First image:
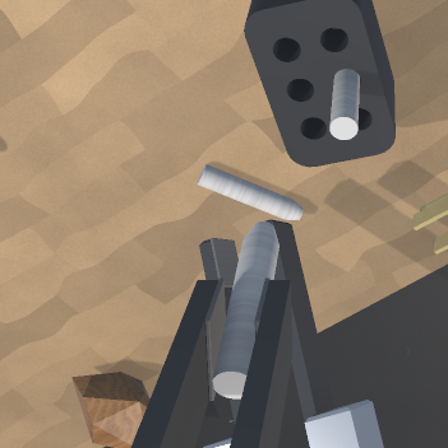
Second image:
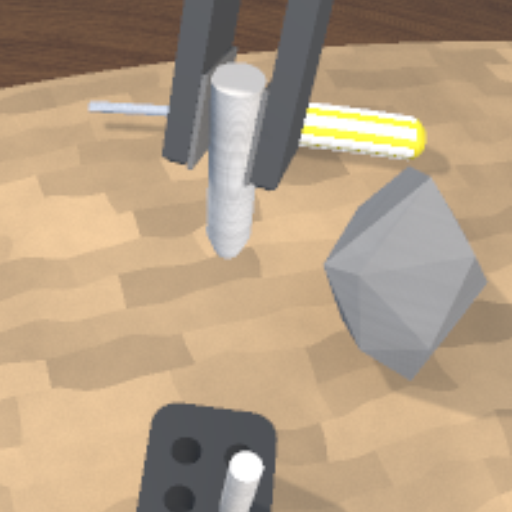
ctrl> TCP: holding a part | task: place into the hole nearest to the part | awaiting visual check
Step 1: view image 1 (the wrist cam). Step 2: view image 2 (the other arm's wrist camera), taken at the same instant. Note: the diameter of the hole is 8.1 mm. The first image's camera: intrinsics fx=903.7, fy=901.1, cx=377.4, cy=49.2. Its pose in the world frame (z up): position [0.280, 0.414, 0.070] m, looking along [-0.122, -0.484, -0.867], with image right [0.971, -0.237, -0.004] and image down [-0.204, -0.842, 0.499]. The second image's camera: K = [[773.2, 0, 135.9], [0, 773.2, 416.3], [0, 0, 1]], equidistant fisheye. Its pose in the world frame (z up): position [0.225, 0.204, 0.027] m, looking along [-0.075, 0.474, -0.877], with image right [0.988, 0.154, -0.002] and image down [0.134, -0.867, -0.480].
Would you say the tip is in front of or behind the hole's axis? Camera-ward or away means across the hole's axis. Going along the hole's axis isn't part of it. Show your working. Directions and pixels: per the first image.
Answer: The first image: tip at [263, 229], hole at [286, 50]
The second image: tip at [227, 248], hole at [186, 450]
Let g be the gap along the axis, d the offset away from the first image's camera, and s the offset to the right in the first image
s ≈ 2.1 mm
In the first image it looks 38.0 mm out along the axis: 0.51 g + 0.86 d - 0.01 s = 38.0
In the second image it looks 36.1 mm out along the axis: 0.44 g - 0.81 d - 0.39 s = 36.1
Solving: g = 79.0 mm, d = -2.7 mm
=> In front

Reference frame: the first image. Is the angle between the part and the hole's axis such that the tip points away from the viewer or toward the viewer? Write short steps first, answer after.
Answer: If it were straight, the part would be seen about 42° from end-on
It's seen about 45° from end-on
Its tail end leans 45 - 42 = 3° away from the viewer, so its tip points toward the viewer
=> Toward
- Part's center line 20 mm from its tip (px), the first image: [249, 303]
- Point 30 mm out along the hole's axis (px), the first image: [276, 107]
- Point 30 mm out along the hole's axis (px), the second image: [193, 392]
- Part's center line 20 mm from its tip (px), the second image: [232, 169]
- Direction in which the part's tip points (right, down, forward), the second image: [0.05, 0.44, 0.90]
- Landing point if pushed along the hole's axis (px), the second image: [197, 448]
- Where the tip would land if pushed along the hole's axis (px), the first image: [295, 44]

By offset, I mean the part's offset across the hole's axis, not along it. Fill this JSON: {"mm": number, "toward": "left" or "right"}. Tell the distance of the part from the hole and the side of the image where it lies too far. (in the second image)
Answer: {"mm": 2.9, "toward": "right"}

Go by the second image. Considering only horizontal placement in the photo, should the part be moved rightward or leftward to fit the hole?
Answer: It should be moved leftward.
